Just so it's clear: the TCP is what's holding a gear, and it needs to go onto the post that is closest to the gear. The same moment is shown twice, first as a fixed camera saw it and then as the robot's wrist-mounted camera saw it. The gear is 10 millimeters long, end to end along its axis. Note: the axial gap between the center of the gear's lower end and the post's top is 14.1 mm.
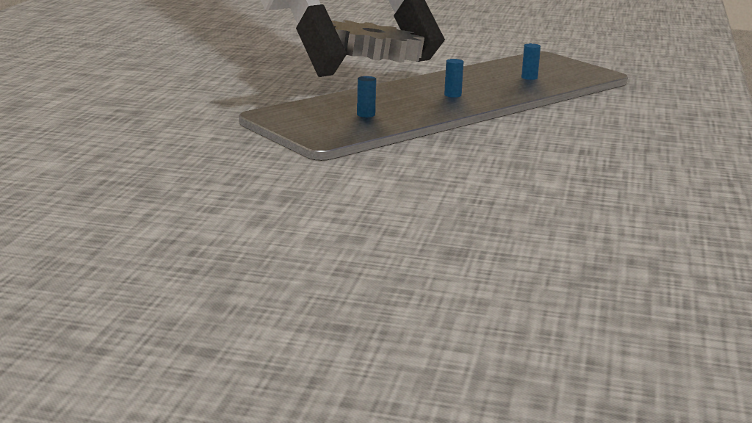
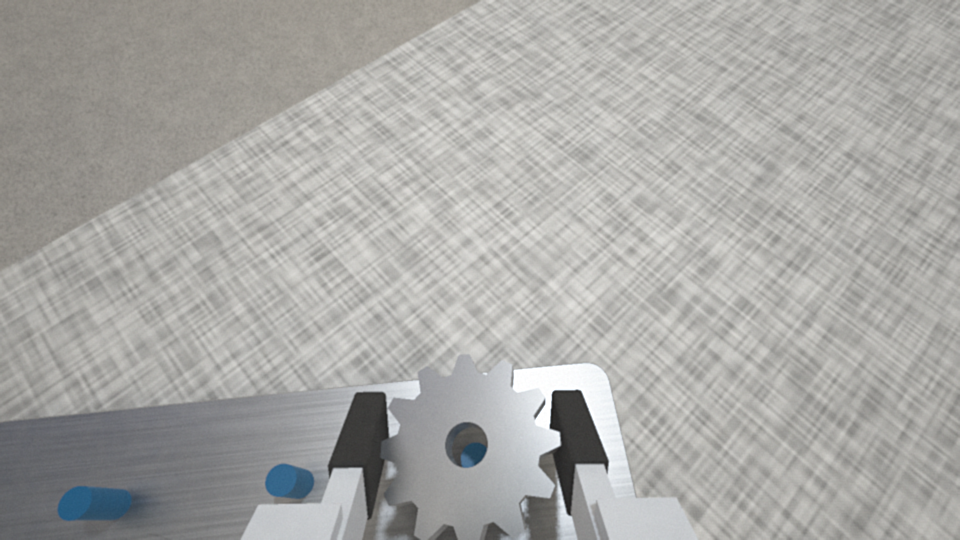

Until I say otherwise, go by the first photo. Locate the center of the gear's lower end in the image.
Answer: (370, 50)
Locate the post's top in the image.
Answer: (366, 78)
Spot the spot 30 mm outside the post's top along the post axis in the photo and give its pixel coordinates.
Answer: (368, 18)
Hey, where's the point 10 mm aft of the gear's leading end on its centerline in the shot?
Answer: (374, 30)
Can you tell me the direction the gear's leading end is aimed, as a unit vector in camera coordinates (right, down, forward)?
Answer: [-0.15, 0.94, 0.31]
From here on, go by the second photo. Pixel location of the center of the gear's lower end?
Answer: (471, 448)
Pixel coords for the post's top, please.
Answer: (475, 458)
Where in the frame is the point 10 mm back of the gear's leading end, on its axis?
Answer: (466, 444)
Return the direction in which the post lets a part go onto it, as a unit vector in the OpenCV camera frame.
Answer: [-0.02, 0.46, 0.89]
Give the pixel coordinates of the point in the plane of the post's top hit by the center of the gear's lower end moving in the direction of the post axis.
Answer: (471, 454)
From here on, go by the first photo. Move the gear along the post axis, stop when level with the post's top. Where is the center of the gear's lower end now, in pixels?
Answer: (370, 78)
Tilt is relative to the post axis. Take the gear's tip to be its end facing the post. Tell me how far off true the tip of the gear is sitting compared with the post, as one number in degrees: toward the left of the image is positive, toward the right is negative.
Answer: 7°
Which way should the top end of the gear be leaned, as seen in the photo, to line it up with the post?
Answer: Left
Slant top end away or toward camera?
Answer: toward
